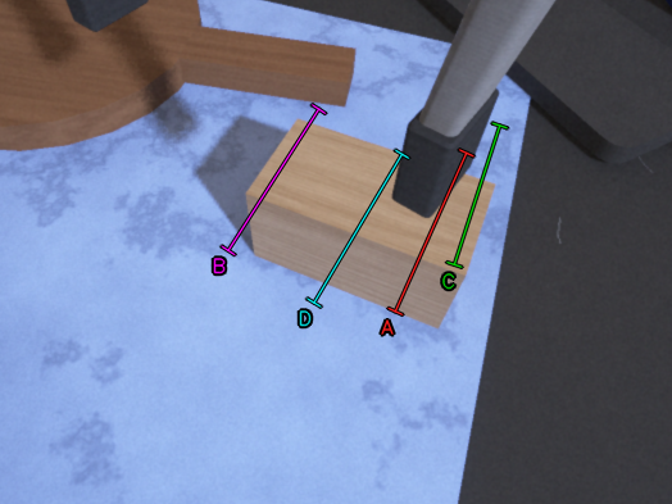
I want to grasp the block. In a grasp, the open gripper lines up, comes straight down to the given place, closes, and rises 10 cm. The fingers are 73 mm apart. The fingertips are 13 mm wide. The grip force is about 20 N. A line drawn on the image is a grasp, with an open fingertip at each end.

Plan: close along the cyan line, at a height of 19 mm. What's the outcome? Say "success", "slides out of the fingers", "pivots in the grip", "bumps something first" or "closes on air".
success
